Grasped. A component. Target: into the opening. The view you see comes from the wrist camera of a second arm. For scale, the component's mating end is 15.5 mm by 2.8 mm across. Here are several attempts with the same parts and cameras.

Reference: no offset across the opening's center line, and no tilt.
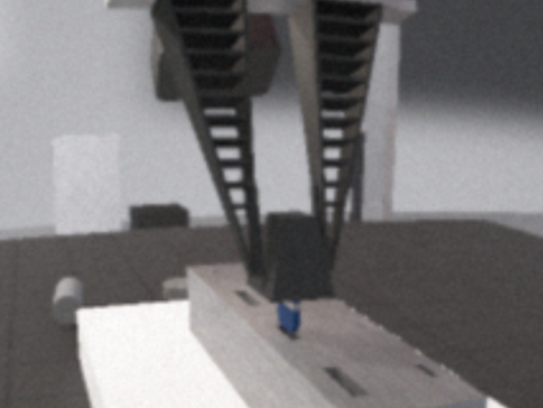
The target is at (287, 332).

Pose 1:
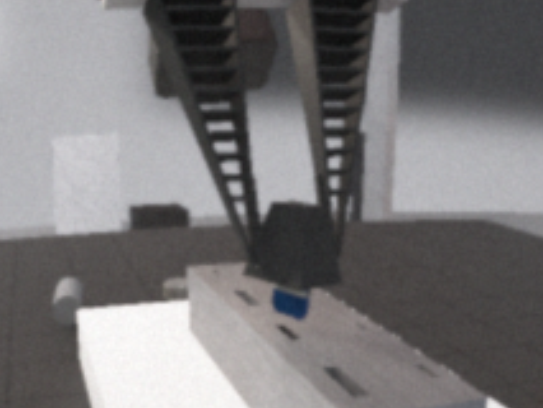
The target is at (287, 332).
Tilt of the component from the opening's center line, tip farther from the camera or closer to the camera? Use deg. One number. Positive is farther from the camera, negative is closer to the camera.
-1
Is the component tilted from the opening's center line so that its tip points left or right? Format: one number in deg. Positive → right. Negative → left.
-3
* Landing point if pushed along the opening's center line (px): (288, 328)

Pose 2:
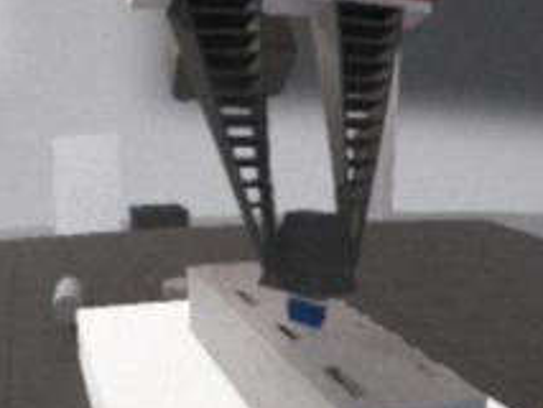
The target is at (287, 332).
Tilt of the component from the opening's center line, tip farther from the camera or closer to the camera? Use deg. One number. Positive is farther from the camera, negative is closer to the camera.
0
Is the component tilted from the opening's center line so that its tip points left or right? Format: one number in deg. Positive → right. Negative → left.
-2
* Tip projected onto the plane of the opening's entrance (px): (304, 329)

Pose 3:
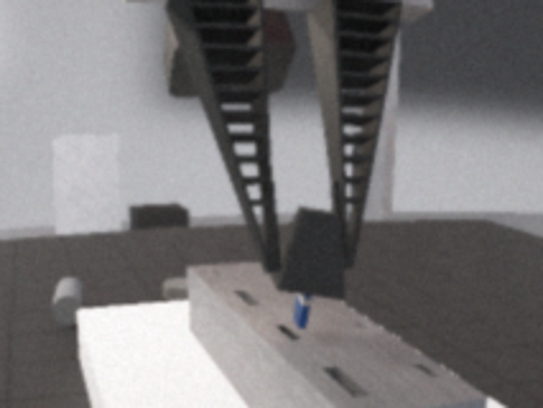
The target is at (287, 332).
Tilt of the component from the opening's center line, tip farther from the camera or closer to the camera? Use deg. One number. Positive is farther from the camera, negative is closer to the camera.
-3
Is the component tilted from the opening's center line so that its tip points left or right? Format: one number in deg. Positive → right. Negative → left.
-8
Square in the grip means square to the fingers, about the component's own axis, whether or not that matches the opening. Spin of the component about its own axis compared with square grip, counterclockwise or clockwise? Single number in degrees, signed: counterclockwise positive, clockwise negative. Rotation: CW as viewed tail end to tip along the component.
-15
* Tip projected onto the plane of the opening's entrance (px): (298, 334)

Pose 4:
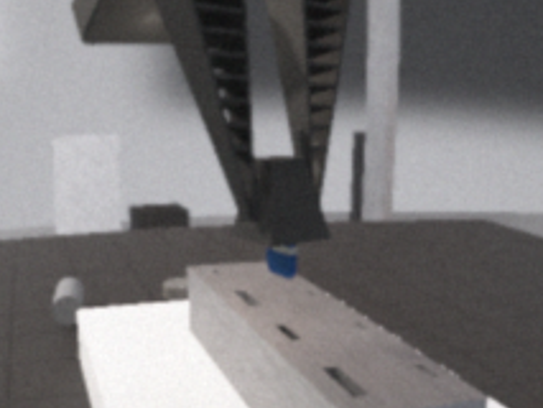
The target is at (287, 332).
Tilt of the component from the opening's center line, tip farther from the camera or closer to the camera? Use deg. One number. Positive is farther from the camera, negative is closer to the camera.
1
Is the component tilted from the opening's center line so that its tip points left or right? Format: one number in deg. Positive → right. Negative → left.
3
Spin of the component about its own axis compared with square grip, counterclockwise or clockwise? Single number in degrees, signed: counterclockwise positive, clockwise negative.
-9
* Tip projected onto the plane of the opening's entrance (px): (279, 333)

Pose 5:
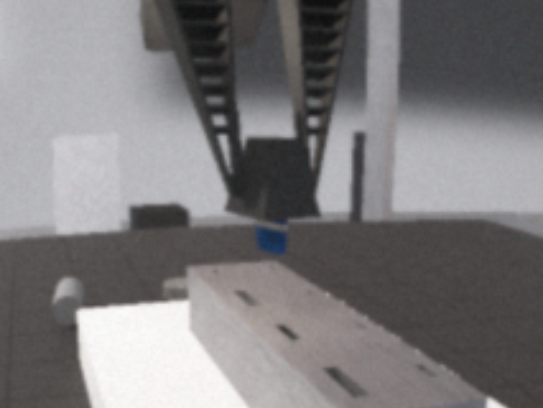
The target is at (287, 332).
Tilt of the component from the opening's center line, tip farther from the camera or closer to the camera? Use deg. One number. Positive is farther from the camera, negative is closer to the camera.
0
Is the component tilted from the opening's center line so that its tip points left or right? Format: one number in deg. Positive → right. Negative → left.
0
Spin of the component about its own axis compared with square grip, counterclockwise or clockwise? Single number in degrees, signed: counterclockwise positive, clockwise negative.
13
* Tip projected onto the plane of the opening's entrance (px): (269, 325)

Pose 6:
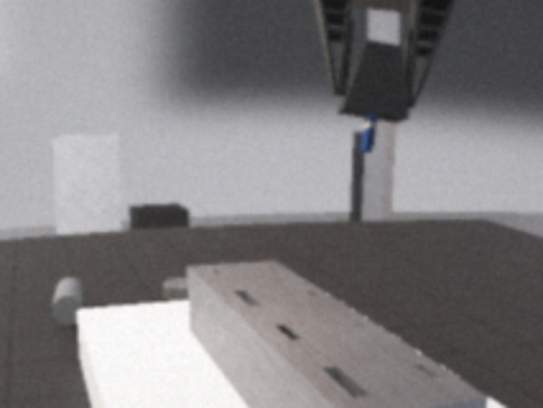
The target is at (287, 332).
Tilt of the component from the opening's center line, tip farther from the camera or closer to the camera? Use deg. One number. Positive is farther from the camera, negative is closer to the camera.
-5
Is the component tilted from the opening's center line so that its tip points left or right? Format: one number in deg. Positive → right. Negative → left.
-6
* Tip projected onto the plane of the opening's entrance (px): (357, 317)
